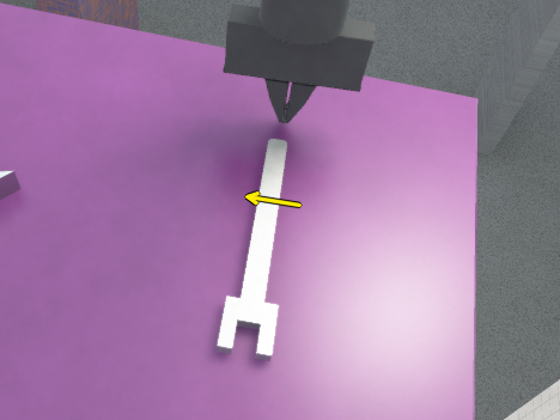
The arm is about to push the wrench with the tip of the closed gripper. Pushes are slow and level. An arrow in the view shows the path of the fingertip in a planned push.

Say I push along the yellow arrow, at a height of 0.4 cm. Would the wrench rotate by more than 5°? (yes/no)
yes
